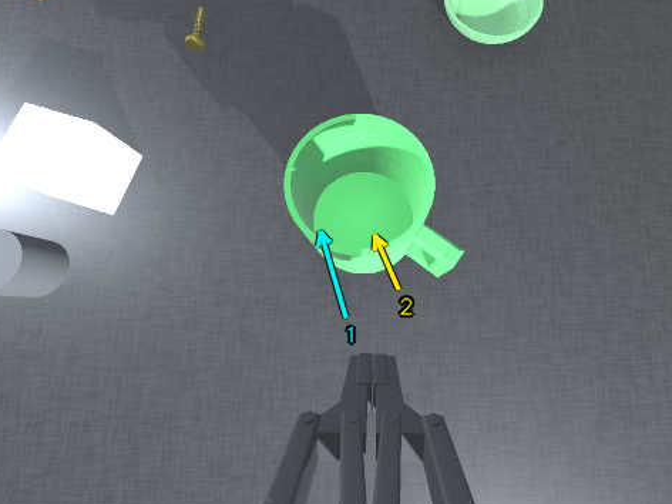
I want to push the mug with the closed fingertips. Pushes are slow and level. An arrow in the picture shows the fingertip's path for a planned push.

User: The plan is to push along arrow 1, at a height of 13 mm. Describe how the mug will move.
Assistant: It slides, and turns clockwise by about 30° (seen from above).
